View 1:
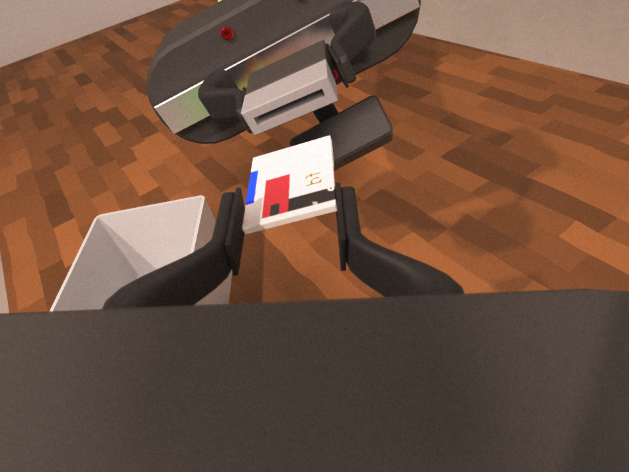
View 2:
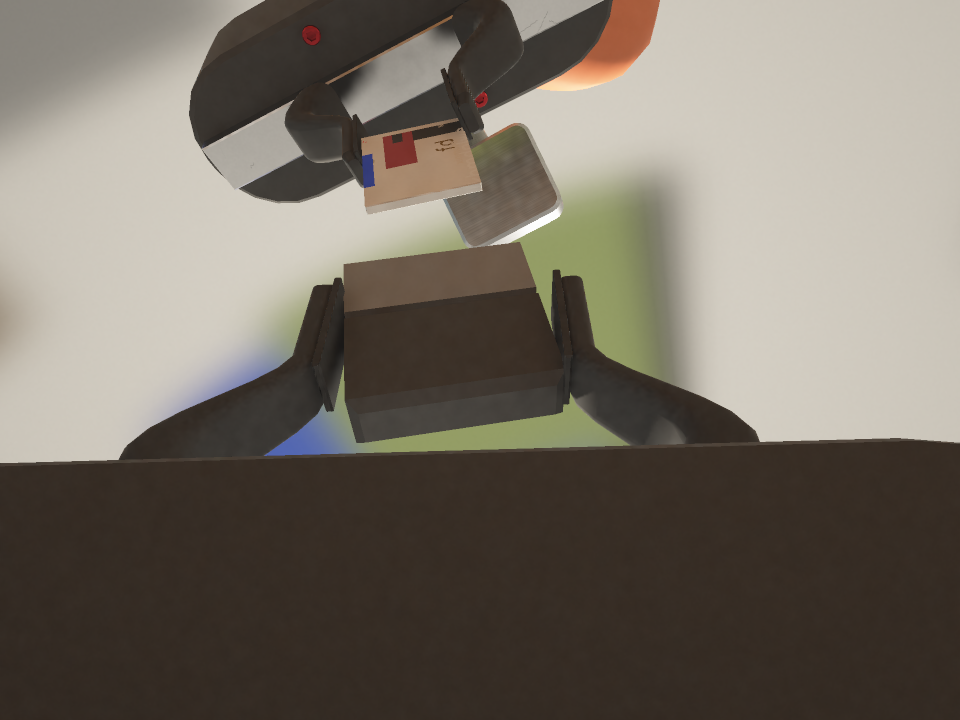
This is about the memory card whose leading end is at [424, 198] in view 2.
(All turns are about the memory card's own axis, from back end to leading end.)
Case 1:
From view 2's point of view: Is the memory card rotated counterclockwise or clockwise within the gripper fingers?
clockwise

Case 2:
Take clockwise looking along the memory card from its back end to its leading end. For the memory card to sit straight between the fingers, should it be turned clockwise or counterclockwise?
clockwise

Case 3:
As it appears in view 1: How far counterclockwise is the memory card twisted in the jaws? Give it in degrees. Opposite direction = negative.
15
